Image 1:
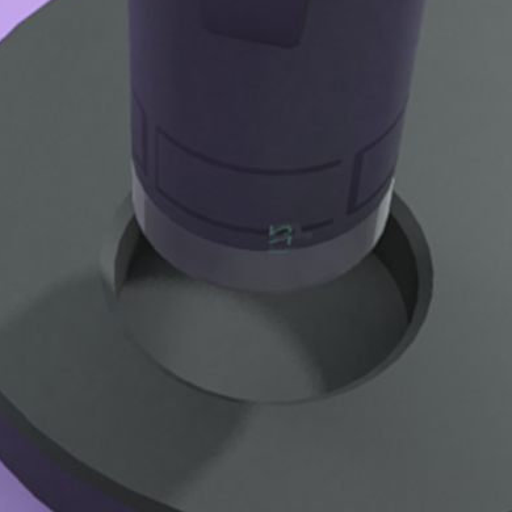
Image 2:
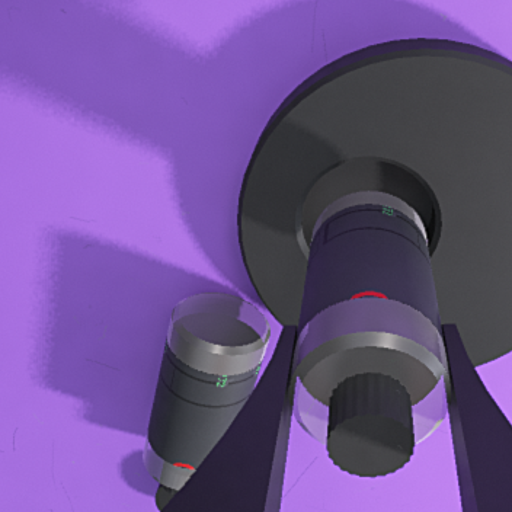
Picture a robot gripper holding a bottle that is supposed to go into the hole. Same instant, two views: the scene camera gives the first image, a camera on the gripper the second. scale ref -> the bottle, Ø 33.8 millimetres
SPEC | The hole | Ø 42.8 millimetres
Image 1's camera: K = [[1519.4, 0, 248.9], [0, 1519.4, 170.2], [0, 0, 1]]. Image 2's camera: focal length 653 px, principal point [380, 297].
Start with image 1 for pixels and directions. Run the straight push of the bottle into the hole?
Yes. It's lined up and straight, so guide it straight in.

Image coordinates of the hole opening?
[267, 263]

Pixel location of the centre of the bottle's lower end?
[260, 200]

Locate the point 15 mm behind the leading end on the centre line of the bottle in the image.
[266, 124]

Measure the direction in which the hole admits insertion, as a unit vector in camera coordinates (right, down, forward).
[-0.04, 0.65, 0.76]

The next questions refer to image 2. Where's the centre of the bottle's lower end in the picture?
[369, 240]

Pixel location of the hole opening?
[368, 226]

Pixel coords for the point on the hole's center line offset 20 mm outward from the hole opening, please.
[368, 257]

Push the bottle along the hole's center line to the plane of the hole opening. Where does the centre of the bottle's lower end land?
[368, 221]

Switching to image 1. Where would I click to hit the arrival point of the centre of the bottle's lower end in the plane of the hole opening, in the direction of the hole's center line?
[255, 260]
